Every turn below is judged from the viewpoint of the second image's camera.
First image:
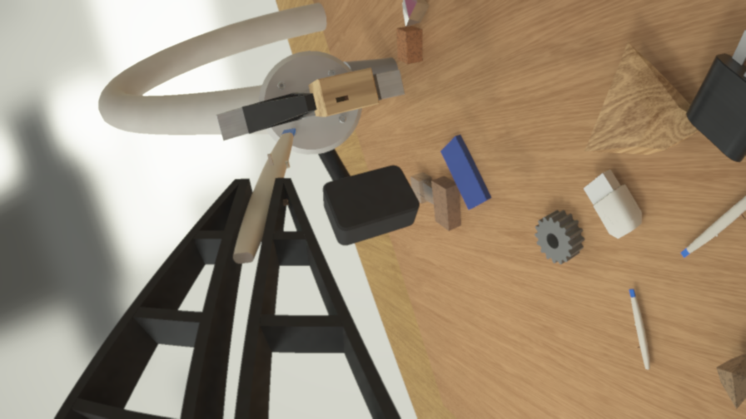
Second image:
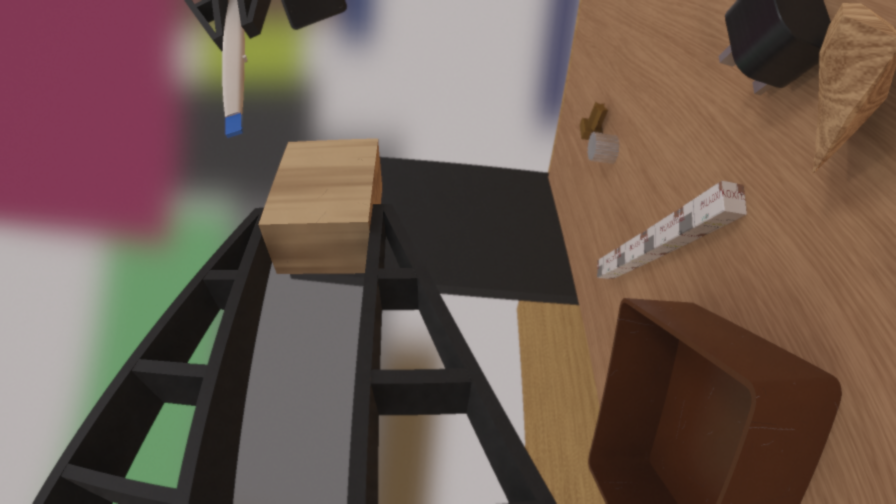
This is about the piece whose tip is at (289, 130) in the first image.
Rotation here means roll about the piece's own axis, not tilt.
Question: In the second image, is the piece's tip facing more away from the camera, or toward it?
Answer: Toward
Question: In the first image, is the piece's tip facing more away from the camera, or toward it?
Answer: Away
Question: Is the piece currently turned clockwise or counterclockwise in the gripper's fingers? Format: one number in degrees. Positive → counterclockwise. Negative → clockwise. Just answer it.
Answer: -8.7
